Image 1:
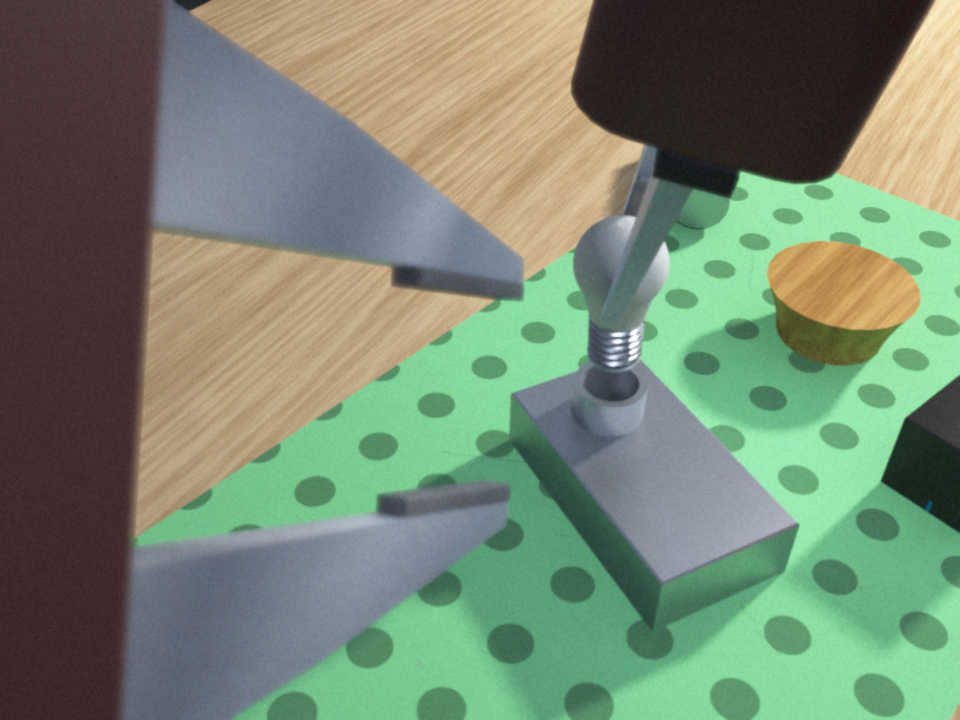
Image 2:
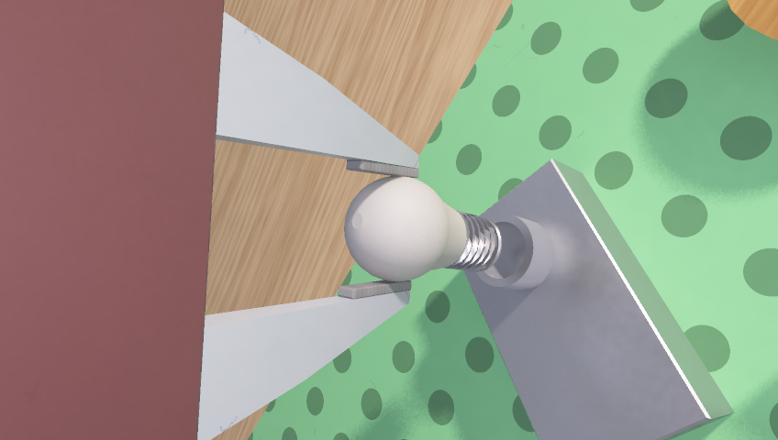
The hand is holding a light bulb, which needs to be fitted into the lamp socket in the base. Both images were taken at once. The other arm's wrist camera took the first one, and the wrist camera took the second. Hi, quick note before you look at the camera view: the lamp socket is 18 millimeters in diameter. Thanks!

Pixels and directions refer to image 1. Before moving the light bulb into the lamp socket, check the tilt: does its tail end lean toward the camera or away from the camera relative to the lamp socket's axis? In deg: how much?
1° toward

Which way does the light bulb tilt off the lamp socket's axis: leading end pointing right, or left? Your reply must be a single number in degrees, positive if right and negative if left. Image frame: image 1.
2

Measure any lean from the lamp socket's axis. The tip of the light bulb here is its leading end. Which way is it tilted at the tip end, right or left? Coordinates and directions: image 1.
right
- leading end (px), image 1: (613,355)
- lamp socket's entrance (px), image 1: (610,382)
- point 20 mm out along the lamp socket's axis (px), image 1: (617,332)
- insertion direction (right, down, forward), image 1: [-0.01, 0.76, 0.65]
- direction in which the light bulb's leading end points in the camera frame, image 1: [0.03, 0.75, 0.66]
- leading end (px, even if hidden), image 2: (480,244)
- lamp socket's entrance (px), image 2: (500,249)
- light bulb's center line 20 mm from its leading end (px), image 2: (435,236)
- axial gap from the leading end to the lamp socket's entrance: 10.8 mm
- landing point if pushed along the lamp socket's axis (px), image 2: (500,249)
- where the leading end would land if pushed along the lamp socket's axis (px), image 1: (610,381)

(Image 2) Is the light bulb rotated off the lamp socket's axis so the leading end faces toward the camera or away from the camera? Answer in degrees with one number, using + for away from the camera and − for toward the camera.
-2

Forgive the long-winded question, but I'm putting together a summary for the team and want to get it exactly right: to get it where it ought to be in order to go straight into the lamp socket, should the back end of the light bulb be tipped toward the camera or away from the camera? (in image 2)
Toward
